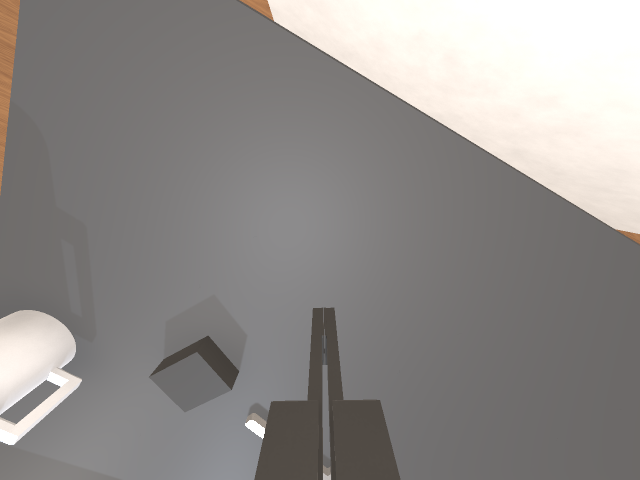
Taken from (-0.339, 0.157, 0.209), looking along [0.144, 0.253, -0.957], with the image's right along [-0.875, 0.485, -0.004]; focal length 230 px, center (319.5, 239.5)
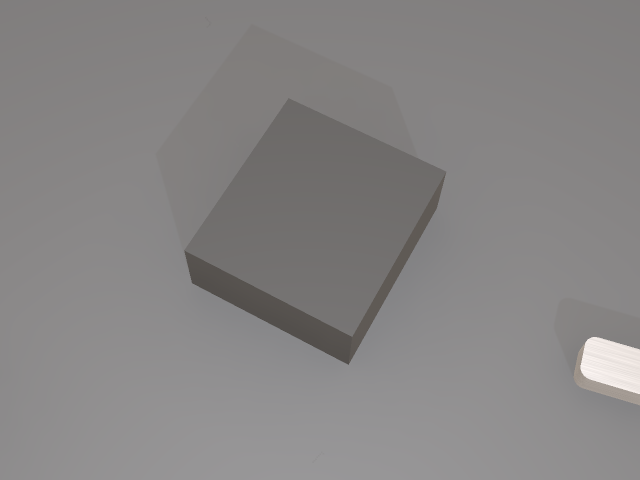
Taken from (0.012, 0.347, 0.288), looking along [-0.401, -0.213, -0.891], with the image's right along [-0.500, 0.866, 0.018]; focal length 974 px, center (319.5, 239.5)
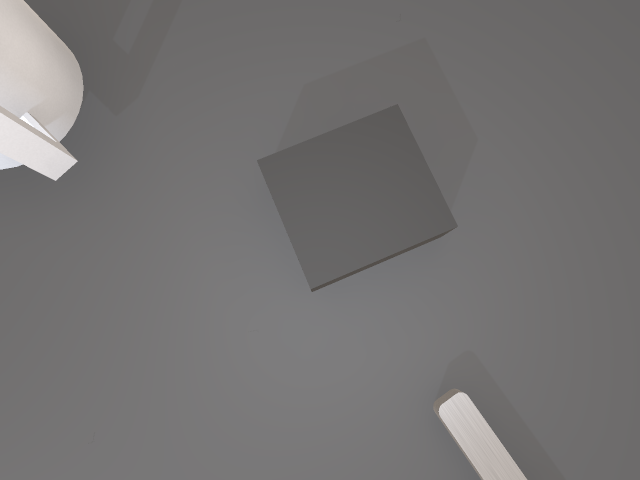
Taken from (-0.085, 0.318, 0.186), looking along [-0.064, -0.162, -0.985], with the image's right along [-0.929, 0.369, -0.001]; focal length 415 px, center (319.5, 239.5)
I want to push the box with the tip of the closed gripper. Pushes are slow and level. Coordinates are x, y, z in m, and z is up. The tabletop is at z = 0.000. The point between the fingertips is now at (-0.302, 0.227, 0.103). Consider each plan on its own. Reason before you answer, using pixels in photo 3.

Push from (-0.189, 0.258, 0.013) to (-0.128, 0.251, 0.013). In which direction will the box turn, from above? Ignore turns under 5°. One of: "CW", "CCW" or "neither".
Center of mass: (353, 200)
Path: (486, 101) to (355, 134)
Looking along the push, its line passes 0.029 m right of the center of mass.
Pushing on the right turns it counterclockwise.
Answer: CCW

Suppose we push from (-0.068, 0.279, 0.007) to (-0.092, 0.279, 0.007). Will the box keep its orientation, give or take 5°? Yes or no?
Center of mass: (353, 200)
Path: (251, 244) to (303, 223)
The line of the push goes through the center of mass.
That leaves almost no lever to turn it.
Answer: Yes

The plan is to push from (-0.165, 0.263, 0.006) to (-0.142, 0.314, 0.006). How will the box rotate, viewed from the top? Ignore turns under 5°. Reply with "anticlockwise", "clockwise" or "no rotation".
Center of mass: (353, 200)
Path: (437, 136) to (437, 257)
Looking along the push, its line passes 0.038 m left of the center of mass.
Pushing on the left turns it clockwise.
Answer: clockwise

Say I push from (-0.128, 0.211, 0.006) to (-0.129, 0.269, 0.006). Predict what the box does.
Center of mass: (353, 200)
Path: (320, 67) to (371, 176)
Looking along the push, its line passes 0.013 m left of the center of mass.
Pushing on the left turns it clockwise.
Answer: It slides, and turns clockwise by about 25° (seen from above).

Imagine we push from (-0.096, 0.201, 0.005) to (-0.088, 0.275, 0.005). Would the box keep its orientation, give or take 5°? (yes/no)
Center of mass: (353, 200)
Path: (251, 72) to (291, 219)
Looking along the push, its line passes 0.028 m right of the center of mass.
Pushing on the right turns it counterclockwise.
Answer: no
